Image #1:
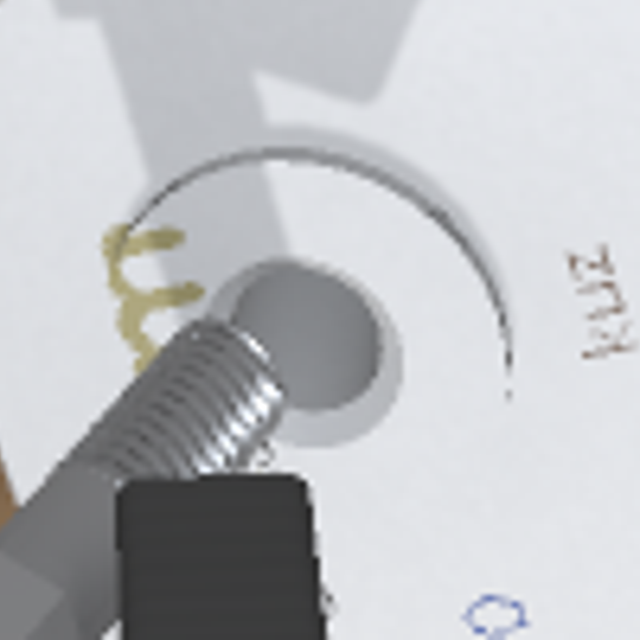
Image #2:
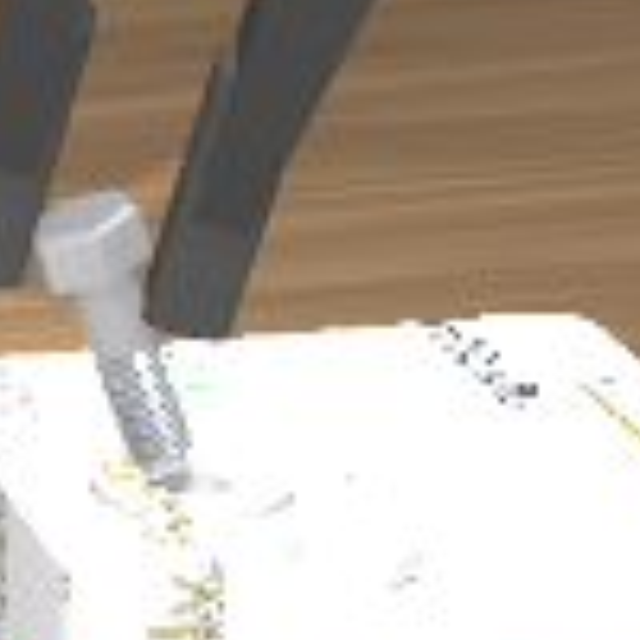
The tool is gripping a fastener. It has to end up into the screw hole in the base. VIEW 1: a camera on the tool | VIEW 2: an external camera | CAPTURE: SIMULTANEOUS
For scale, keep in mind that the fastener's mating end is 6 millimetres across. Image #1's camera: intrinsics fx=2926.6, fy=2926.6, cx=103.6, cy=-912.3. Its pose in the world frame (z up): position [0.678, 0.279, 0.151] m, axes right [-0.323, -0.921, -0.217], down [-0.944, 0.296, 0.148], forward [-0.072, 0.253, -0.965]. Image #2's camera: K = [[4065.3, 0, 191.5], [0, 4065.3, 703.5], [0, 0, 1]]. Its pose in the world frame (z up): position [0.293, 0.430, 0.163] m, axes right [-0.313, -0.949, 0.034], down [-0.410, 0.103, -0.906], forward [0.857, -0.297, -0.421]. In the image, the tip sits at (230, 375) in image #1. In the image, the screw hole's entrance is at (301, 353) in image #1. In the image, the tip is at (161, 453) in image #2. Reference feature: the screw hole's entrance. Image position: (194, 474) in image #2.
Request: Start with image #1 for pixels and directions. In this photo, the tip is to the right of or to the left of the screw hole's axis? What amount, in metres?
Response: Left, 0.0028 m
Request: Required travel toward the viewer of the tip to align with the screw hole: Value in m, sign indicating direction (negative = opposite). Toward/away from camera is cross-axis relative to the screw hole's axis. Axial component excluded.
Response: 0.0009
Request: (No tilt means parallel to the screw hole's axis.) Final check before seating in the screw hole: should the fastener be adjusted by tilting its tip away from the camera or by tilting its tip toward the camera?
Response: It should be adjusted by tilting its tip 10° away from the camera.
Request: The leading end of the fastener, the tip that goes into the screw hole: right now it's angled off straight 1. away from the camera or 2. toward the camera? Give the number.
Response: 2
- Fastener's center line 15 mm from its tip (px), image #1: (49, 585)
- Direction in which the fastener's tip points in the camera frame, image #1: [0.53, -0.21, 0.82]
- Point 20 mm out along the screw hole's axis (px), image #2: (201, 260)
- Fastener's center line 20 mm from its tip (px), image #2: (91, 254)
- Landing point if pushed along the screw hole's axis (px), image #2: (161, 474)
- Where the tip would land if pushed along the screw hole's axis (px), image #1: (238, 350)
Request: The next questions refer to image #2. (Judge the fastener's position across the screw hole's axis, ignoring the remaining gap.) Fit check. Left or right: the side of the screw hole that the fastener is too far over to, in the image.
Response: Left
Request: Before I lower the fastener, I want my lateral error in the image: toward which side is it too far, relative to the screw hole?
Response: The left.
